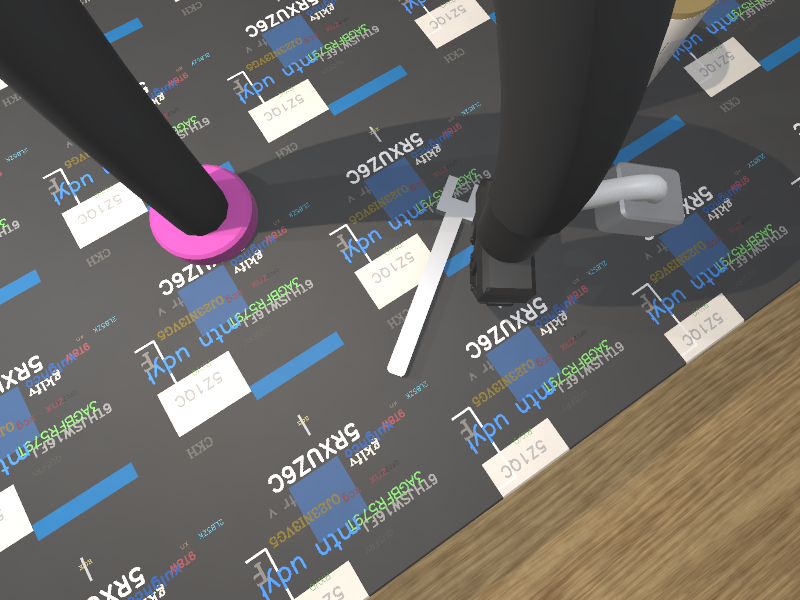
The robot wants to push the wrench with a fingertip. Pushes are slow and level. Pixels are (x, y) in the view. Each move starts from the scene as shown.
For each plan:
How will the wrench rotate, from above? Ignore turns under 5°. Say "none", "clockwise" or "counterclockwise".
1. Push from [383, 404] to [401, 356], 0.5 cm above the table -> none
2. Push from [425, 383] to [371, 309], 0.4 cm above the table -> clockwise
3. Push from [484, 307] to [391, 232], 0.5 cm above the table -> clockwise
